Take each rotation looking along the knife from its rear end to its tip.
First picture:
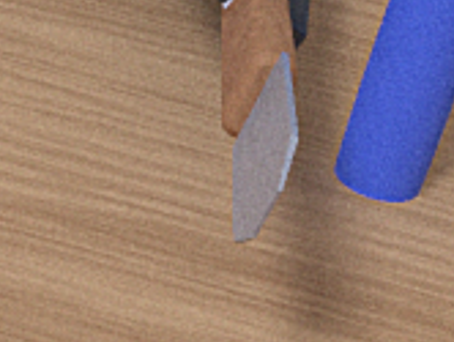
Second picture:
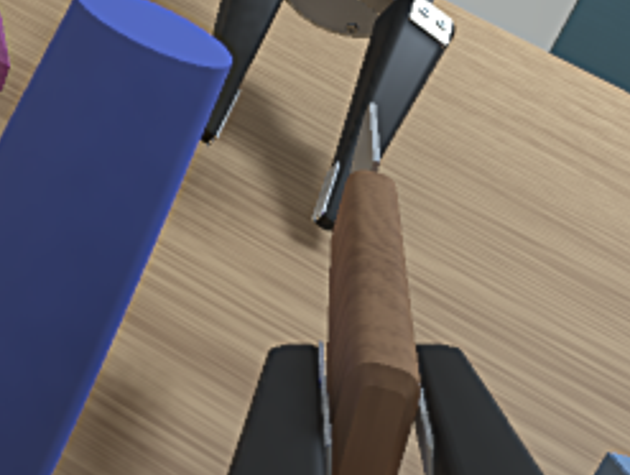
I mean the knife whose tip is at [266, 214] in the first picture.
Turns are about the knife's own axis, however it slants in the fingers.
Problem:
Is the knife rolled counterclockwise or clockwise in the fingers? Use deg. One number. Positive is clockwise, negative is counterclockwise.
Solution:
13.9
